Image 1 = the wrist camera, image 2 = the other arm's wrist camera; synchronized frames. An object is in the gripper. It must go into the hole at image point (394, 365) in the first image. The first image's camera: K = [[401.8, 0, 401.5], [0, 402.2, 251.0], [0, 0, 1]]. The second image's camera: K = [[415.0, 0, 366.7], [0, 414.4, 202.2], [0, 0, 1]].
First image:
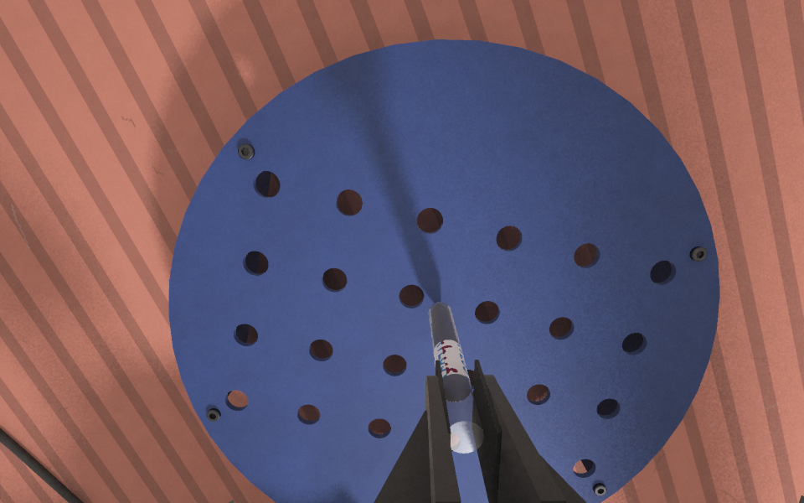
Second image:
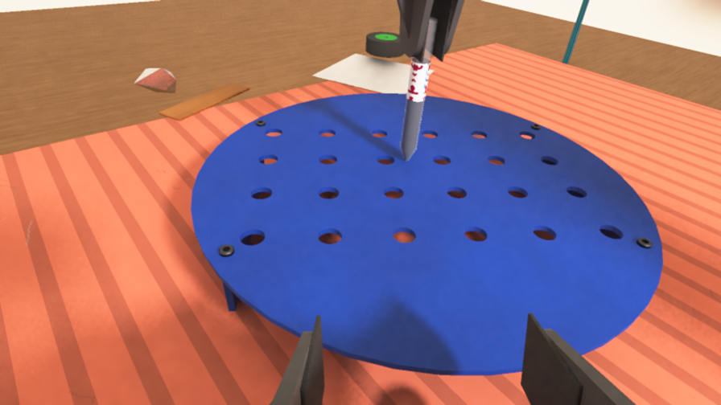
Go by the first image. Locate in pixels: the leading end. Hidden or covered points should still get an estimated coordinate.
(438, 304)
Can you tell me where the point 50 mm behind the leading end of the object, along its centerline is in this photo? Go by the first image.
(452, 375)
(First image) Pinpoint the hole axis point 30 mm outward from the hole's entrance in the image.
(393, 409)
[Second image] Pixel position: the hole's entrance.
(393, 192)
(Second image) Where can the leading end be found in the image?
(406, 160)
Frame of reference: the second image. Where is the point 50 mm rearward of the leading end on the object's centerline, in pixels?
(419, 73)
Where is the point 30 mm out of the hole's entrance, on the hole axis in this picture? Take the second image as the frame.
(400, 138)
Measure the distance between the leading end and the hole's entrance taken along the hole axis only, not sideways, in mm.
0.2 mm
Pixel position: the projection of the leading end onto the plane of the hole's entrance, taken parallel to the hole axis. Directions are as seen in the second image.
(406, 160)
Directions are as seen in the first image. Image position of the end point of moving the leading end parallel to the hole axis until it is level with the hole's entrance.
(438, 304)
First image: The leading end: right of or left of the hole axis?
Right
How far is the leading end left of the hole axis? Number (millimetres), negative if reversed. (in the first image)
-20.0
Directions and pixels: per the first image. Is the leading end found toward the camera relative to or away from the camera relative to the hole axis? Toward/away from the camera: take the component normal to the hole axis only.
Toward
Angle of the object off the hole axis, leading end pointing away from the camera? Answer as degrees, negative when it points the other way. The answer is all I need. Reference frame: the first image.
-2
